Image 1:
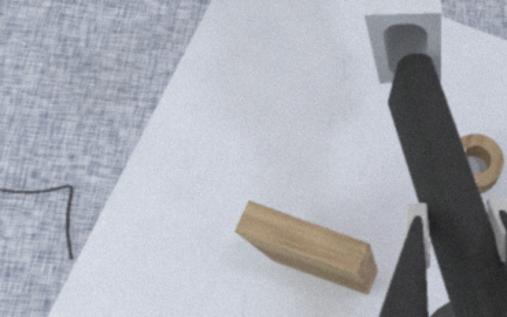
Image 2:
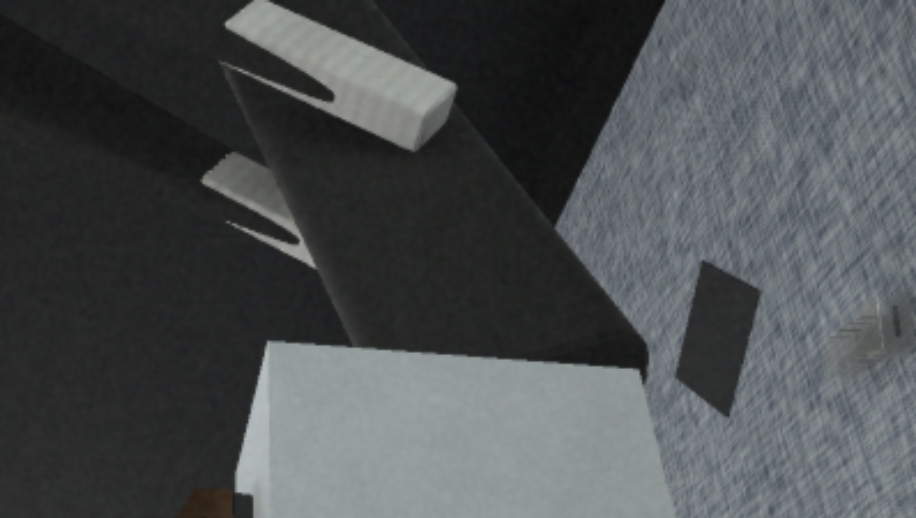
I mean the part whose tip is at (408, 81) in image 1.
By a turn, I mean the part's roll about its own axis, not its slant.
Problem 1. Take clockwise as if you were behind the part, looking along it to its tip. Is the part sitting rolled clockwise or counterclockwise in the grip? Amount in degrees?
17 degrees clockwise

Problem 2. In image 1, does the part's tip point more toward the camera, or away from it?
away

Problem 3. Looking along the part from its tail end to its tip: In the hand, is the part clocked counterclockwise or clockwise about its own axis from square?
clockwise
